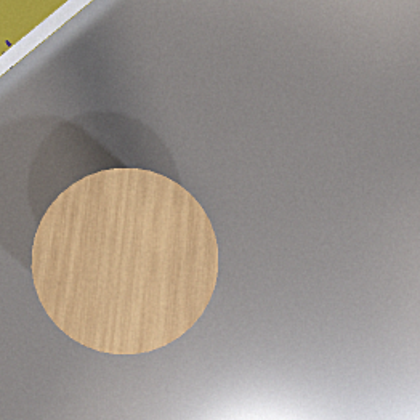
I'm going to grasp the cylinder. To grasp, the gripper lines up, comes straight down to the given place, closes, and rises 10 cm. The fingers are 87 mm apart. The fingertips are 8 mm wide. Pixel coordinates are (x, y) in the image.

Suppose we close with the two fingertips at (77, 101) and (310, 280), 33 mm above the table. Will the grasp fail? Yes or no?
Yes
